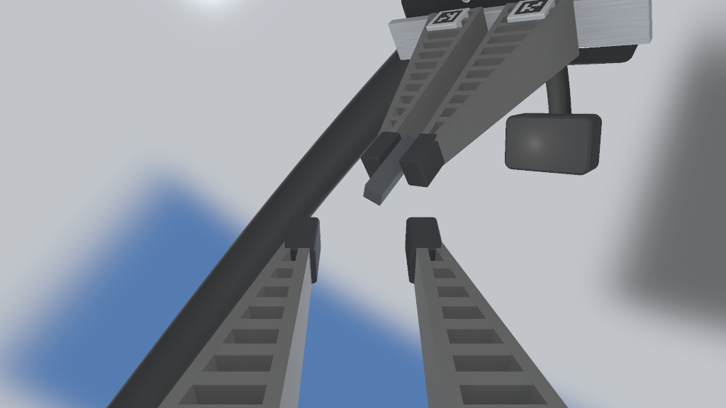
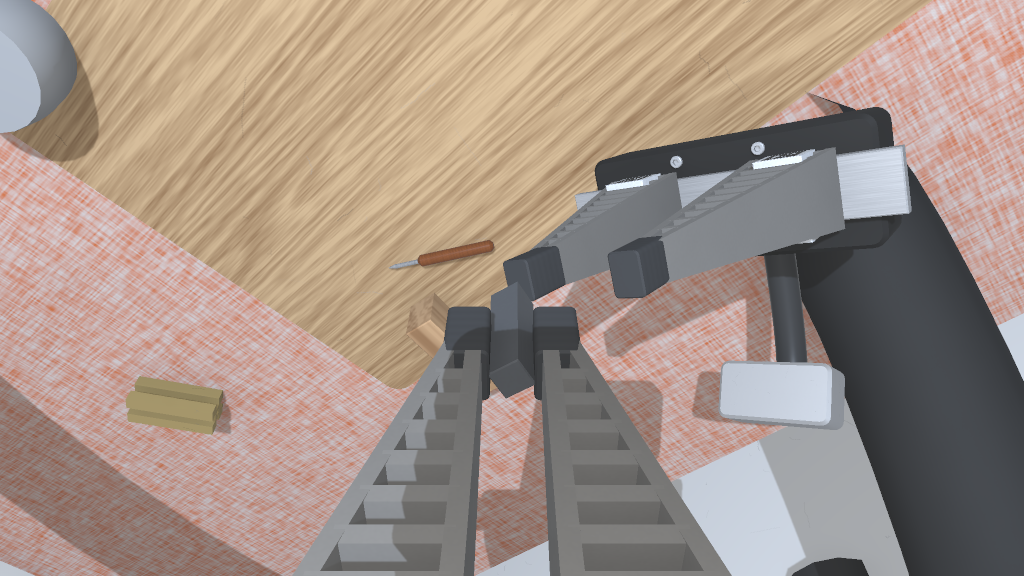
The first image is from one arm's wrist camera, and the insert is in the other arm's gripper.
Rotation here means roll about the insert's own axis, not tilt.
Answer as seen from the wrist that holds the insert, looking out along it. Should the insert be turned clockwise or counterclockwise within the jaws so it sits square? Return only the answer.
Clockwise
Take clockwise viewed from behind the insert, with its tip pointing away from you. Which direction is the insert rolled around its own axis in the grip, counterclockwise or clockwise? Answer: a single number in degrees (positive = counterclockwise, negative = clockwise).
+31
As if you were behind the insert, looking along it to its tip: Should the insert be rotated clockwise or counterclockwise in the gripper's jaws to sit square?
Clockwise
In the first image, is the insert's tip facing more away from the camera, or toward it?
Toward
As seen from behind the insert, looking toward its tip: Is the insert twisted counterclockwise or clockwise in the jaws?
Counterclockwise
